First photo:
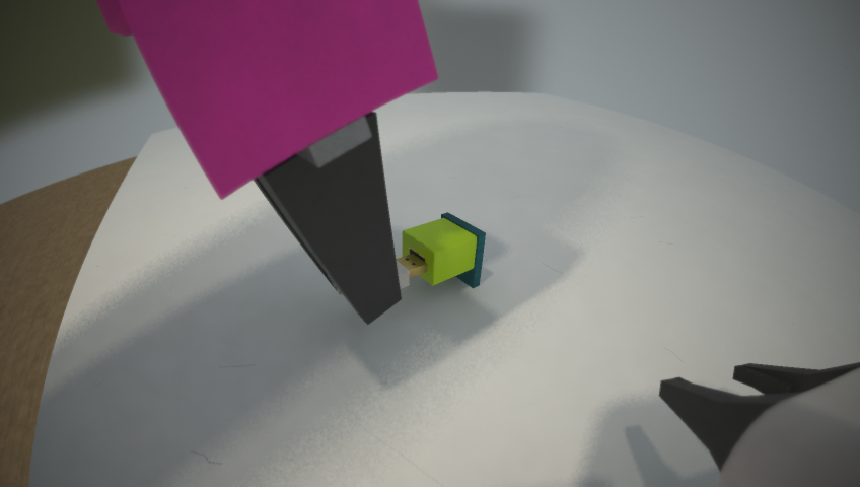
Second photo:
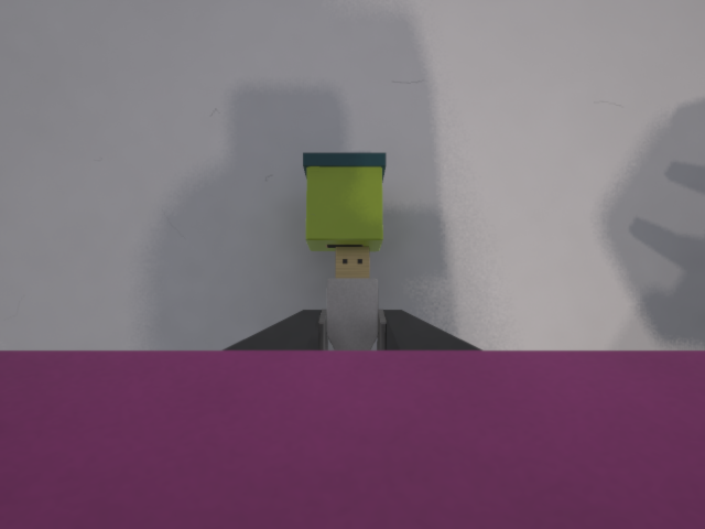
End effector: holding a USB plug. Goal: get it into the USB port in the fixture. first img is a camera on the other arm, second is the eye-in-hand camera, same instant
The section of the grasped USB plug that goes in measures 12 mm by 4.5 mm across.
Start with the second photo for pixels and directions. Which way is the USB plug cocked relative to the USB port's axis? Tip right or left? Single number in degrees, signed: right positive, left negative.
0.1
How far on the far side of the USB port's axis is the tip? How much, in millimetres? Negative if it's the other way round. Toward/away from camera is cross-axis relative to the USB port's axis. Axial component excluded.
1.1
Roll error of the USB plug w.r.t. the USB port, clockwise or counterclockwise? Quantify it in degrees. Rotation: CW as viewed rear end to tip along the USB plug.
counterclockwise, 0.5°
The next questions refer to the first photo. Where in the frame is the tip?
[420, 262]
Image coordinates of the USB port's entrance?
[416, 257]
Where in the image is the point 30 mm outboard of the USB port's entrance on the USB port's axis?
[362, 277]
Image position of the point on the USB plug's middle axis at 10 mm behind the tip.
[402, 268]
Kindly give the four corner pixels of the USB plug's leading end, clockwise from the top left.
[412, 253], [427, 263], [427, 272], [412, 261]
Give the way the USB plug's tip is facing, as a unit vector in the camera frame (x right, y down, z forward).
[0.79, -0.27, 0.54]
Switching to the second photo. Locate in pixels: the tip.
[352, 247]
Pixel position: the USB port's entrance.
[344, 246]
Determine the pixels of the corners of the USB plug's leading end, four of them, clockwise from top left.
[335, 245], [369, 245], [368, 248], [336, 248]
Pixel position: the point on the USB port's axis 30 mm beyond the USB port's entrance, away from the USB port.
[344, 330]
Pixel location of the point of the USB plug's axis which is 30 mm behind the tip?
[352, 331]
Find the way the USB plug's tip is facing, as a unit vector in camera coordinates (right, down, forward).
[0.00, -0.98, 0.21]
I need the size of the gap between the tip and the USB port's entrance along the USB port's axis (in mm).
0.2 mm
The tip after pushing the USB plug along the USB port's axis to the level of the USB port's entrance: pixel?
[352, 246]
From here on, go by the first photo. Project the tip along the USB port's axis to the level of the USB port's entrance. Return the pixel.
[420, 262]
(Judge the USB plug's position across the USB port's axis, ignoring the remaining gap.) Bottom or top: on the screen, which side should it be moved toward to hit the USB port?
top
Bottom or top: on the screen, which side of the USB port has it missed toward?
bottom
